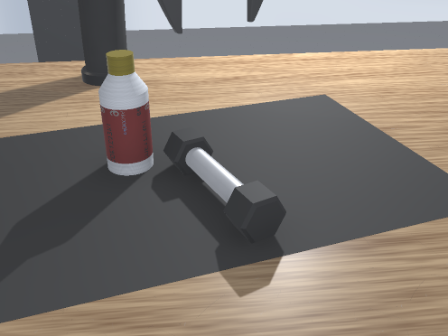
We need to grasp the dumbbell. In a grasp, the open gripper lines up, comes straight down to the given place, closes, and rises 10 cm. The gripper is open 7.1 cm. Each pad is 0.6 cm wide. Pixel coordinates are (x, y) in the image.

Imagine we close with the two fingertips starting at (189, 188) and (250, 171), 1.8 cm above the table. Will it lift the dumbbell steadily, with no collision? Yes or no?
Yes
